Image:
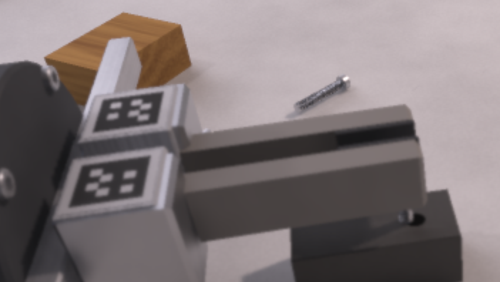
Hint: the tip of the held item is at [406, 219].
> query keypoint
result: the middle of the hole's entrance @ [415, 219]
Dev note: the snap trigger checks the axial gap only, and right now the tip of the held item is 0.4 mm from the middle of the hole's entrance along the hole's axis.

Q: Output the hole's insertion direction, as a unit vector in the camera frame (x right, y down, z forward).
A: [0.03, 0.79, 0.61]

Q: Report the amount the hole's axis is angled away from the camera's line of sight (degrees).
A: 49 deg

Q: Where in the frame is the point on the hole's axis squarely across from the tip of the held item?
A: [415, 218]

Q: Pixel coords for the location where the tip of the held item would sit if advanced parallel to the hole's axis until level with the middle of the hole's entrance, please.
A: [406, 220]

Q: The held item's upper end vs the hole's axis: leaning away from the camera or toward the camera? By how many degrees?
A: Can't tell exactly from this view: somewhere between 23 deg toward and 9 deg away. A closer look or another angle would help.
